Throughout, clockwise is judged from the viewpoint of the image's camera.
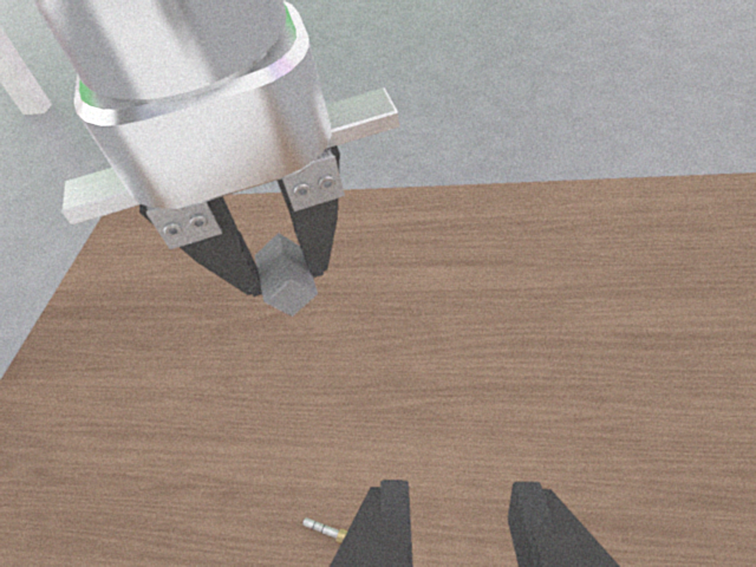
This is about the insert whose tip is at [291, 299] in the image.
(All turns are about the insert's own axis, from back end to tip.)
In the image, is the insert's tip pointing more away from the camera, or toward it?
toward
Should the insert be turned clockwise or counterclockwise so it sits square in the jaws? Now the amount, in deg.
31° clockwise
